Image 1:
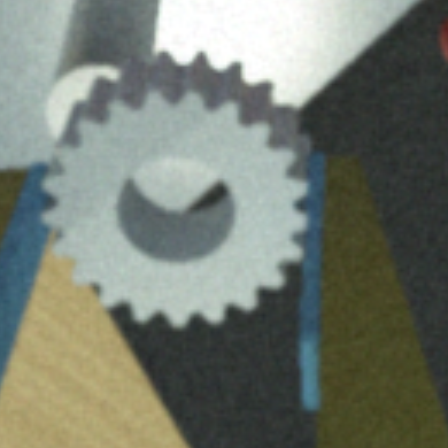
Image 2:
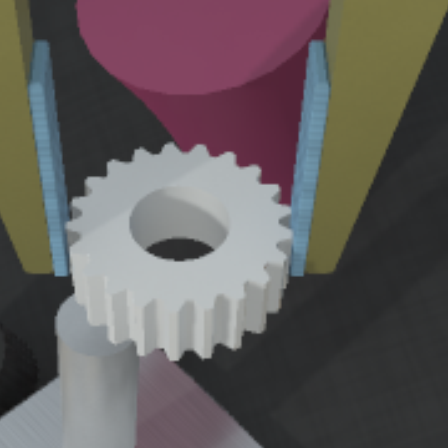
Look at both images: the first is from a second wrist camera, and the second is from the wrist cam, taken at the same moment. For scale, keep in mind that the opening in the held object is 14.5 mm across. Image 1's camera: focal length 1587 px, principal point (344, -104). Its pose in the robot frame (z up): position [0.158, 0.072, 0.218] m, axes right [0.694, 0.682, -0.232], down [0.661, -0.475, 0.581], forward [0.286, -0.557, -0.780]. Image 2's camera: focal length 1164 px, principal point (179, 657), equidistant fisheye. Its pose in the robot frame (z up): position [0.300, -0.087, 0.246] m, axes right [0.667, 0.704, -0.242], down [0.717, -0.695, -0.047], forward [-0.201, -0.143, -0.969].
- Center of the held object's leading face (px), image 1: (185, 162)
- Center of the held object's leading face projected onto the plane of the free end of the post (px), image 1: (189, 110)
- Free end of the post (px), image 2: (98, 321)
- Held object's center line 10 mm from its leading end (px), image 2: (179, 231)
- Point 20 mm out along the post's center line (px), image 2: (98, 244)
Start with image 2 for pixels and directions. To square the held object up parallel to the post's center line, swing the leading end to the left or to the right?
Left
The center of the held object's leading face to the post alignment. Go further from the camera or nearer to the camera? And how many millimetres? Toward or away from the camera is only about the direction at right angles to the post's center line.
Further, 0.3 mm
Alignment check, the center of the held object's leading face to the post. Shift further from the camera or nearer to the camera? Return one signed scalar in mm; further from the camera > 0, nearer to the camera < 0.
+0.3
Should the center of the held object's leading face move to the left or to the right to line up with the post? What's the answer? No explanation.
Left
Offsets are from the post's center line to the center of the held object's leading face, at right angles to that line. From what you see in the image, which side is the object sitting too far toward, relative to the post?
The right
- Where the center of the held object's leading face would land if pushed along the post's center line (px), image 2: (174, 325)
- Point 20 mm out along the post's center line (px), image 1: (83, 188)
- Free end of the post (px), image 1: (98, 112)
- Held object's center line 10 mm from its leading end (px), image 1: (177, 202)
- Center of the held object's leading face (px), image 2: (179, 273)
